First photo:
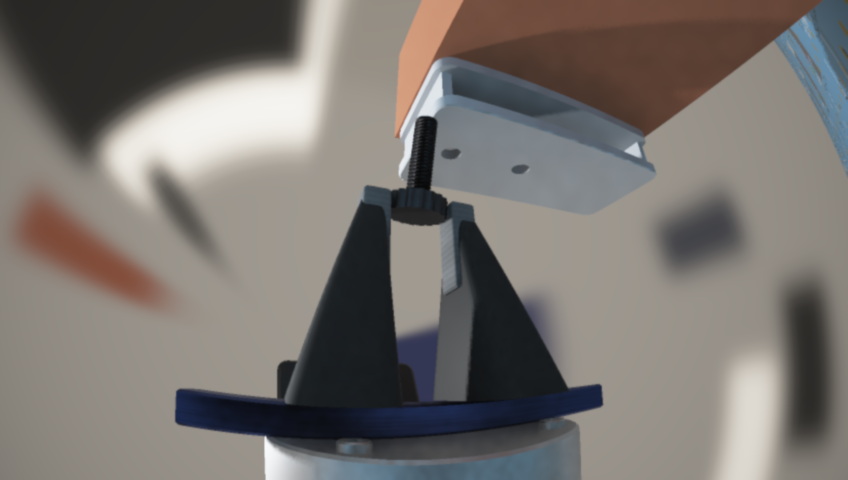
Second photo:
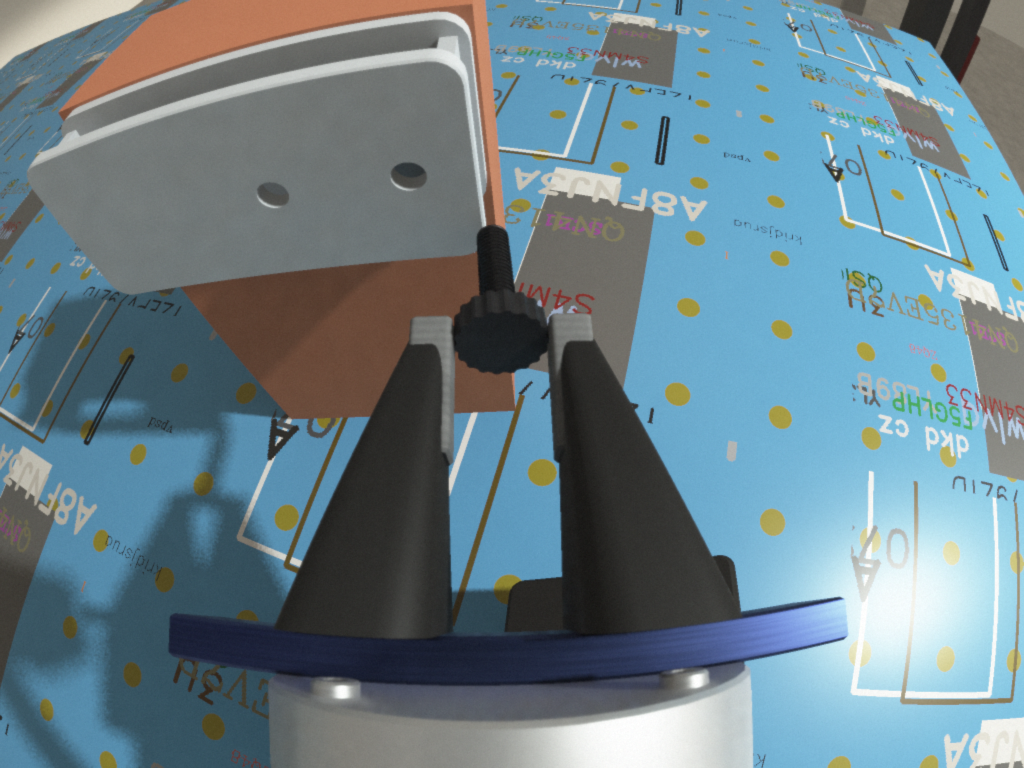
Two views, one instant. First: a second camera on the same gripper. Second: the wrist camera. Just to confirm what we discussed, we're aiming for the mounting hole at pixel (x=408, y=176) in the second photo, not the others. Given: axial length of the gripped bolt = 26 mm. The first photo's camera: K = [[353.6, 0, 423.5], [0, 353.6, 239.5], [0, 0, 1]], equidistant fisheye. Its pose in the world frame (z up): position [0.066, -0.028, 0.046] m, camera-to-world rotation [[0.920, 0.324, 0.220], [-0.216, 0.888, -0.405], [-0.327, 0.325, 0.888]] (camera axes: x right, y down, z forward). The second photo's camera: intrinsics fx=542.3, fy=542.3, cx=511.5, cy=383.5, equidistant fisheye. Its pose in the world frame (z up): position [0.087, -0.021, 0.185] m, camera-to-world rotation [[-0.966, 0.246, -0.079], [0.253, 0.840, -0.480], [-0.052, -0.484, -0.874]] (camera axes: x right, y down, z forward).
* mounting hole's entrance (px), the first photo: (451, 153)
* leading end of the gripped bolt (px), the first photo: (426, 121)
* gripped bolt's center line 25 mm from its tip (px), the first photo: (416, 211)
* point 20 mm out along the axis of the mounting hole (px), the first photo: (453, 213)
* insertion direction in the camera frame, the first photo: [0.00, -0.94, 0.34]
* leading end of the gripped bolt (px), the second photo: (492, 236)
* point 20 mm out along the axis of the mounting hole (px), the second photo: (394, 264)
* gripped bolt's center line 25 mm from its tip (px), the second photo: (501, 337)
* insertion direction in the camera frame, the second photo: [-0.02, -0.87, 0.49]
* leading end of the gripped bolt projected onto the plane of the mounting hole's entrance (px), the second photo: (492, 230)
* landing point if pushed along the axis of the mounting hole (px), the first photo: (426, 116)
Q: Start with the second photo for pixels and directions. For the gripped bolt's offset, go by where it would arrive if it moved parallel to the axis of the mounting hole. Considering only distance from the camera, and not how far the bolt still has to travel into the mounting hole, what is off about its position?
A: It is too far from the camera
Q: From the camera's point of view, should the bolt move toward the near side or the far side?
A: Toward the near side.
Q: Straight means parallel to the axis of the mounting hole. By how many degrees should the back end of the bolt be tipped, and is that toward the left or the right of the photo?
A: 2°, toward the left.
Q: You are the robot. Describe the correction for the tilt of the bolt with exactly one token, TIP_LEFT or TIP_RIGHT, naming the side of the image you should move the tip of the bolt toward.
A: TIP_RIGHT
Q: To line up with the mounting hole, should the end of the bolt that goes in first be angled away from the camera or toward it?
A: toward
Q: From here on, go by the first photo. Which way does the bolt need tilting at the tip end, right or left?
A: Left
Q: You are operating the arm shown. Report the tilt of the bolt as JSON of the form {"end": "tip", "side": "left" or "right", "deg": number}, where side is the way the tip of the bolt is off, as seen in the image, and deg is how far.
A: {"end": "tip", "side": "right", "deg": 6}
